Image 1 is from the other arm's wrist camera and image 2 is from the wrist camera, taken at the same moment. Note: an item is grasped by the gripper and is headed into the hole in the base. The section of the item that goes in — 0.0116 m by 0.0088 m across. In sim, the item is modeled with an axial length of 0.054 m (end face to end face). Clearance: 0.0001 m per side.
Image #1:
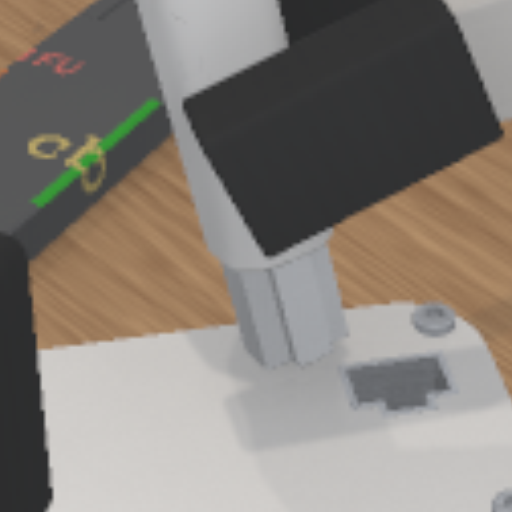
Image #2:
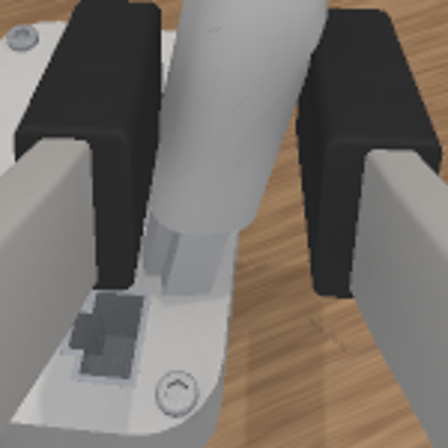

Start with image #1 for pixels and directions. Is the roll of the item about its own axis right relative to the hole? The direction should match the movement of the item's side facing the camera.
Yes

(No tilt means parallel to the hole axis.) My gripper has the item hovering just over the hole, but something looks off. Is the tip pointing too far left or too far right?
Too far right.

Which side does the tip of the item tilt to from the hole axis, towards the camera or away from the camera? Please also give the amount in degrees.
8° towards

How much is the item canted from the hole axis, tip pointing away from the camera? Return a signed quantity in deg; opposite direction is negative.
-8

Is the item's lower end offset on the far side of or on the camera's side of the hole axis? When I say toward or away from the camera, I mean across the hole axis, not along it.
Far side
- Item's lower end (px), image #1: (297, 344)
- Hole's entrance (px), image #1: (398, 379)
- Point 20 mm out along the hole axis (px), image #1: (400, 251)
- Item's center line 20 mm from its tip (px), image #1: (261, 205)
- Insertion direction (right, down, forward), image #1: [-0.08, 0.77, 0.64]
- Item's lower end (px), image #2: (180, 261)
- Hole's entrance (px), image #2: (112, 334)
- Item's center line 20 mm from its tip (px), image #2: (207, 169)
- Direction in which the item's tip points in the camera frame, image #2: [-0.22, 0.75, 0.62]
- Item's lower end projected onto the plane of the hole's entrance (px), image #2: (180, 266)
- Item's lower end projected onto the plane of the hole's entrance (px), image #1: (298, 353)
